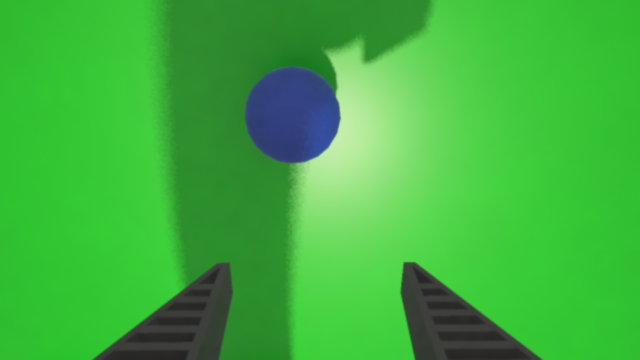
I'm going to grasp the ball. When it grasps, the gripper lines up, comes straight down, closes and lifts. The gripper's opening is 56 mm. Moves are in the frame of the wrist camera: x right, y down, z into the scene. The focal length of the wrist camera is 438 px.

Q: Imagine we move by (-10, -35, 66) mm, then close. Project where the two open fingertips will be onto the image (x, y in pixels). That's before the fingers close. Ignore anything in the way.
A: (238, 174) and (355, 174)

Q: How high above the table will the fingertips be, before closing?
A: 54 mm

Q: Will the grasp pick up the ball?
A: No
